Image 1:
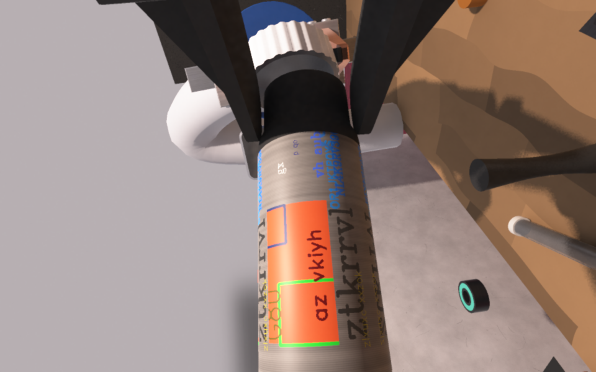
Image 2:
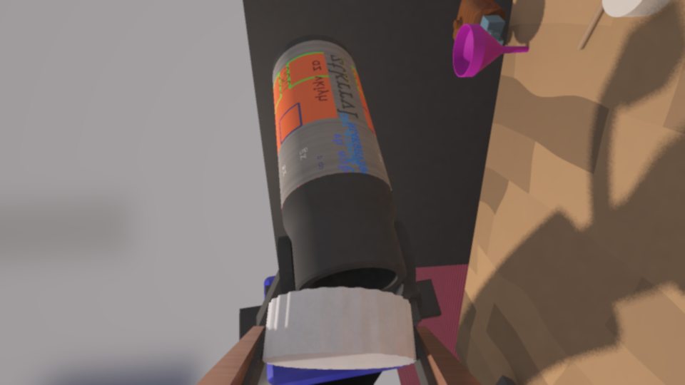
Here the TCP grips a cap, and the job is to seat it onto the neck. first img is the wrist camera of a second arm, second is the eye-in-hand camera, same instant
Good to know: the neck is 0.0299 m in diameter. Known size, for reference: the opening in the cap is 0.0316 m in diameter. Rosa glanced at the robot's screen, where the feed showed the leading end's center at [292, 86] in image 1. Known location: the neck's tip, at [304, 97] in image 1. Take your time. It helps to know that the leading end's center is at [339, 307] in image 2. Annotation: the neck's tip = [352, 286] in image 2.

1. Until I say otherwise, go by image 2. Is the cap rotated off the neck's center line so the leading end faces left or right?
right
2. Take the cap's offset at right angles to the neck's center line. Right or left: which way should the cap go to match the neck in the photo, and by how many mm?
Right, 4.2 mm
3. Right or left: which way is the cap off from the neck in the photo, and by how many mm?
Left, 4.2 mm
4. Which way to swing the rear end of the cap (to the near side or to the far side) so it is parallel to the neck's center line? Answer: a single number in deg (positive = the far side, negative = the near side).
-1
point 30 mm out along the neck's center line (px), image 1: [300, 35]
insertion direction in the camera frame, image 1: [0.05, 0.92, -0.38]
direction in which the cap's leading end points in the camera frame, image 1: [0.21, 0.91, -0.35]
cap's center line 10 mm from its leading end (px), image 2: [339, 350]
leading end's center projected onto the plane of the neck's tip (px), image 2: [336, 288]
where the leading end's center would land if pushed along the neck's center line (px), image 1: [293, 97]
